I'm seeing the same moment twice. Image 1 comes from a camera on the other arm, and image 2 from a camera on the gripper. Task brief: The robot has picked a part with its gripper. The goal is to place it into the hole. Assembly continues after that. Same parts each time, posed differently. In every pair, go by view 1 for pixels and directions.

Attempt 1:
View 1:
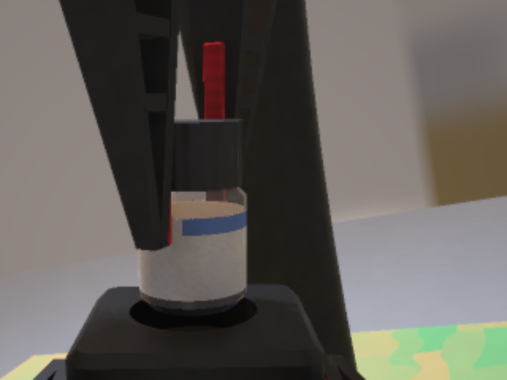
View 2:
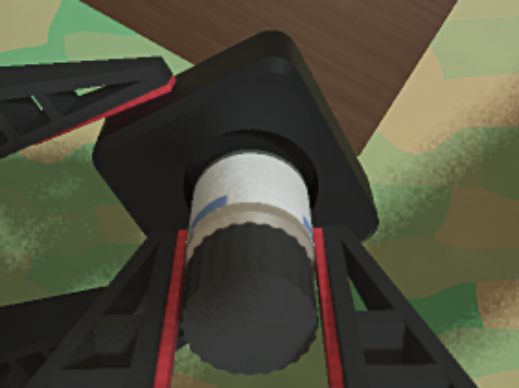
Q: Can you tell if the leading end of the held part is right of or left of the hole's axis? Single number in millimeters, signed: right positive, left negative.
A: 0.0

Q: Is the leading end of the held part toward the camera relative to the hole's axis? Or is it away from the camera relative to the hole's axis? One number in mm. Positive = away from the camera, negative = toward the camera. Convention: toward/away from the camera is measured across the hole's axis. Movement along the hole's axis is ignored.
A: 0.0
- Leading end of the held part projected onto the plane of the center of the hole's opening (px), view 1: [193, 308]

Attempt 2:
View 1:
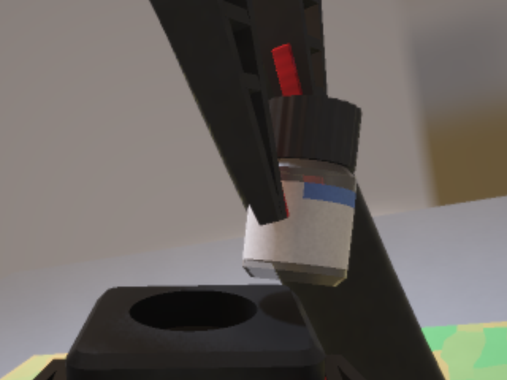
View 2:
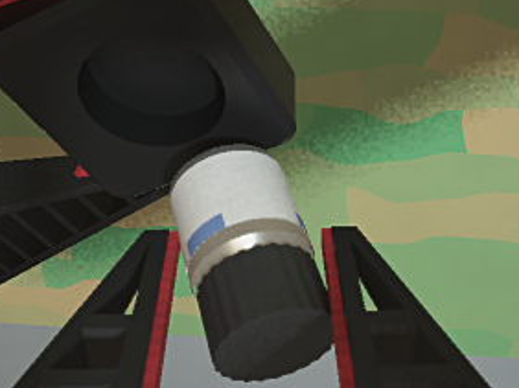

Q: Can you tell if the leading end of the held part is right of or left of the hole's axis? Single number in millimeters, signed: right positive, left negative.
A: 20.4

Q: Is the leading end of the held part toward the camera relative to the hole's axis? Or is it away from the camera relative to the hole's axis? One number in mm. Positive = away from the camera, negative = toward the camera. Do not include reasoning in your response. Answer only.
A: 4.3
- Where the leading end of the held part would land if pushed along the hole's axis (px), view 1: [292, 302]

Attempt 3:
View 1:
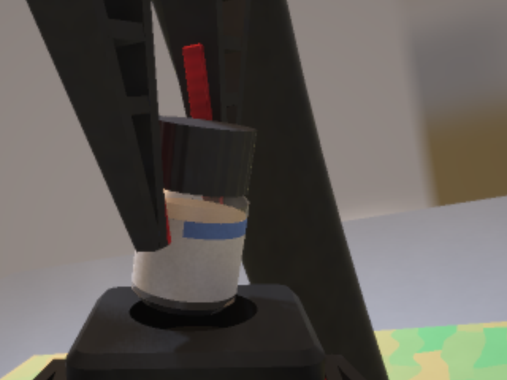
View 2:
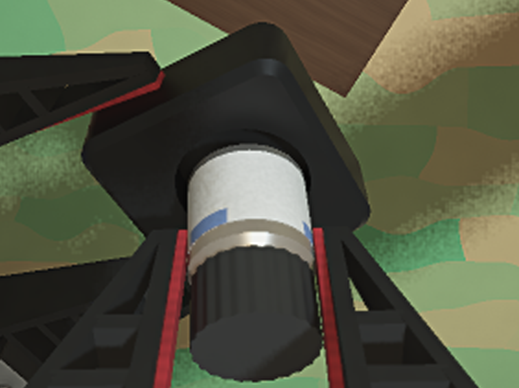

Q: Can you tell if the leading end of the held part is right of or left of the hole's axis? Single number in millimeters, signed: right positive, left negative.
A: -2.1

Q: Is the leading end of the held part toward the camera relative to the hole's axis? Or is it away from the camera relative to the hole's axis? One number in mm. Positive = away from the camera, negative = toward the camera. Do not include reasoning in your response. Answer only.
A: 1.9
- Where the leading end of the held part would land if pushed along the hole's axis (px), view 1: [183, 306]
